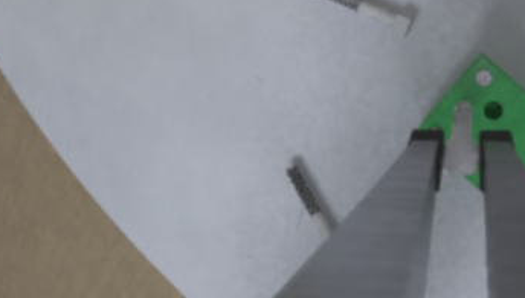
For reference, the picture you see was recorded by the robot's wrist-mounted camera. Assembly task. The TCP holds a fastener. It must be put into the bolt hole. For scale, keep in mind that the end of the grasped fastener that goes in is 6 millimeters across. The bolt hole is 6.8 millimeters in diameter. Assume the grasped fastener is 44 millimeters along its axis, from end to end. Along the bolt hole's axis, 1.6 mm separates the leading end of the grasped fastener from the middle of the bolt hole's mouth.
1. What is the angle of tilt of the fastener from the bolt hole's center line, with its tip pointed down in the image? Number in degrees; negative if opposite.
-9
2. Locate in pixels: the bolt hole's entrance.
x=493, y=110
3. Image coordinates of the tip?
x=463, y=109
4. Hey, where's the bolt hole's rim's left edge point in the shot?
x=483, y=110
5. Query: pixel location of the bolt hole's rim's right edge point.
x=503, y=110
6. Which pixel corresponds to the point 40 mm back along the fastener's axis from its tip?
x=460, y=155
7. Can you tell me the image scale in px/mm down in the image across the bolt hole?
2.9
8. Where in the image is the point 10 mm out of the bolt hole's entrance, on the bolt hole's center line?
x=494, y=115
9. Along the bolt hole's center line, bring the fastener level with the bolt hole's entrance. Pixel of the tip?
x=463, y=108
